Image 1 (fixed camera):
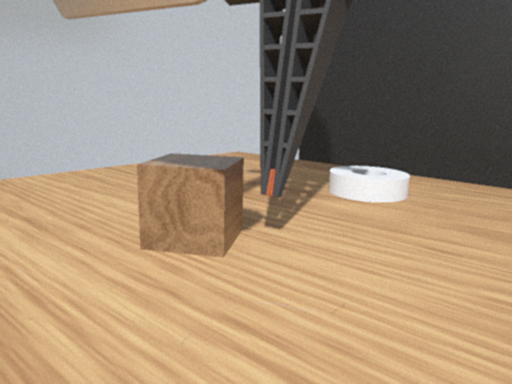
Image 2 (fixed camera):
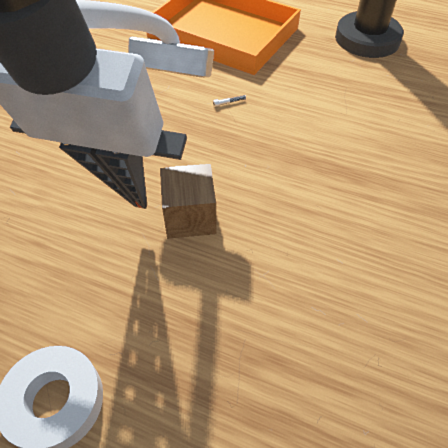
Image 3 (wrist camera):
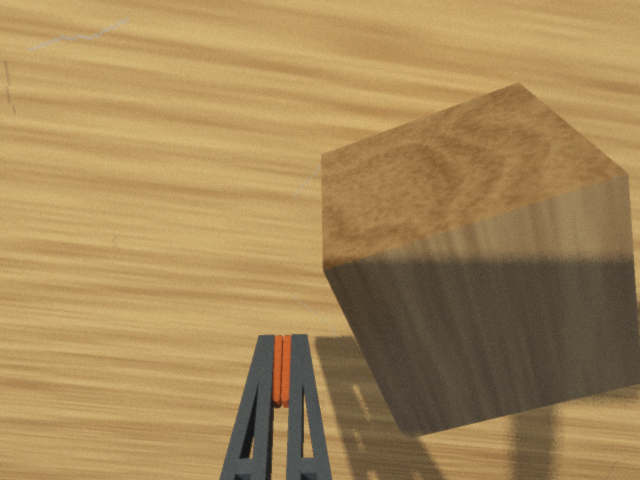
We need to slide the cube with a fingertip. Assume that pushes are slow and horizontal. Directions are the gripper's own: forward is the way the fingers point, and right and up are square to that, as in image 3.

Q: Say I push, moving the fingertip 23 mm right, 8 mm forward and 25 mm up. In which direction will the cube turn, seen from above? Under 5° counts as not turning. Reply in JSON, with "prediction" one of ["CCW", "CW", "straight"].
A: {"prediction": "CW"}
